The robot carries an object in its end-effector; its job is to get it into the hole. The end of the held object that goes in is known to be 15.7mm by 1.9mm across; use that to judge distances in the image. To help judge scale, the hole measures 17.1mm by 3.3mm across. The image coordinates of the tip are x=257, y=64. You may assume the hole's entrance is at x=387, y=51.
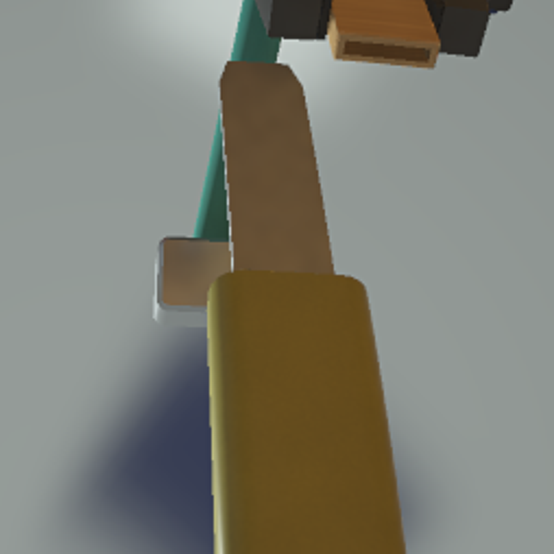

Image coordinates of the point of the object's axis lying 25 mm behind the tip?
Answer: x=268, y=143
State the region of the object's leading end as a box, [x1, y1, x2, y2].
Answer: [226, 60, 288, 68]
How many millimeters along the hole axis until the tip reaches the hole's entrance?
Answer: 0.7 mm
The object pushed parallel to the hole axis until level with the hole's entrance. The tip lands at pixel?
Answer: x=257, y=62
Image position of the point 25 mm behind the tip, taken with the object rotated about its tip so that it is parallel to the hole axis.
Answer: x=267, y=143
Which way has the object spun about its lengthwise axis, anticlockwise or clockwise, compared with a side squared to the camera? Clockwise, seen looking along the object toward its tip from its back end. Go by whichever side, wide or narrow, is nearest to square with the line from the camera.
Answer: clockwise
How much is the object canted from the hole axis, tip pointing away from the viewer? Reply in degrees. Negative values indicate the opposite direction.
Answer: 0
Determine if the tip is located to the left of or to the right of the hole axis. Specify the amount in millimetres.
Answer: left, 25.1 mm
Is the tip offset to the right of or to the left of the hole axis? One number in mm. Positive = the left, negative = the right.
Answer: +25.1
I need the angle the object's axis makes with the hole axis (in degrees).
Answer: 0°
